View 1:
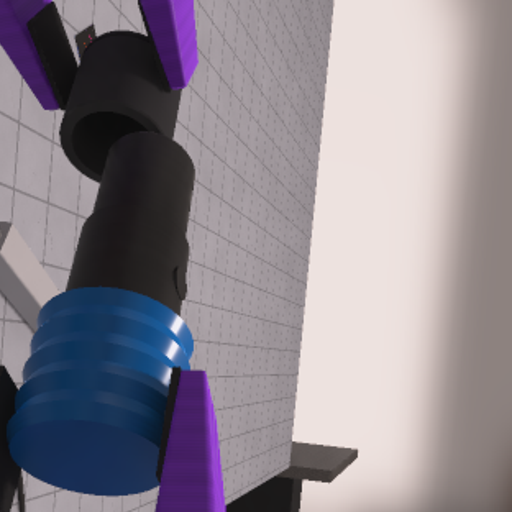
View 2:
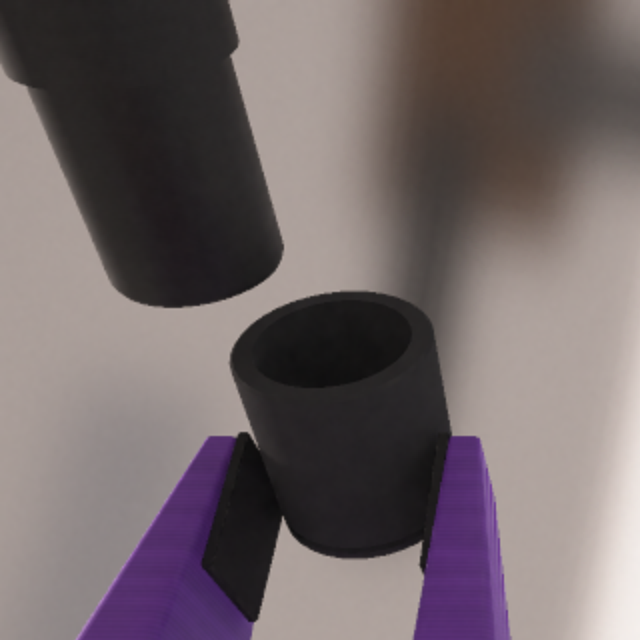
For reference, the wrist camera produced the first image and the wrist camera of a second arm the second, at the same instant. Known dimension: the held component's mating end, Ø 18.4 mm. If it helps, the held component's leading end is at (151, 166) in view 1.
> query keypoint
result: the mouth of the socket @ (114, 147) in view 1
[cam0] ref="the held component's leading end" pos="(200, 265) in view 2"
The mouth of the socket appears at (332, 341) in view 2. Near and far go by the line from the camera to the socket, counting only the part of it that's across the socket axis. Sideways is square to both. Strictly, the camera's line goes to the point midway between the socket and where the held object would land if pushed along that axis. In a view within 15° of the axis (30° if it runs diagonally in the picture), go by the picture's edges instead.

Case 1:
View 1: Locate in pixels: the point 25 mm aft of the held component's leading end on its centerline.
(134, 253)

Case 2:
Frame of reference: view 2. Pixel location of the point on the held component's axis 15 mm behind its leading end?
(153, 132)

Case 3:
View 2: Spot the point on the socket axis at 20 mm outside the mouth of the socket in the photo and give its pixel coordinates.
(291, 185)

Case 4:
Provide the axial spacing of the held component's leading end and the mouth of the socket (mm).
11.9

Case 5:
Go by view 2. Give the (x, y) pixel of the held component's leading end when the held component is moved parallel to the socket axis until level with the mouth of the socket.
(231, 354)

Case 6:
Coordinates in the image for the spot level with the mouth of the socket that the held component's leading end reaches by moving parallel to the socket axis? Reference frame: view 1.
(159, 129)

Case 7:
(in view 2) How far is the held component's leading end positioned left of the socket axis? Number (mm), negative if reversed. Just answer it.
11.6

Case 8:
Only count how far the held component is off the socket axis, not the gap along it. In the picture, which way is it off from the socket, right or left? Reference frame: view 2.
left

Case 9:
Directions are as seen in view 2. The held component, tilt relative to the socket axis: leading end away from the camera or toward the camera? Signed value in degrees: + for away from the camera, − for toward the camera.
0

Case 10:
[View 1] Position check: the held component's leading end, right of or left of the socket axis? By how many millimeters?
8.4 mm right

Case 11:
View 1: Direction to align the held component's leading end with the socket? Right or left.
Left
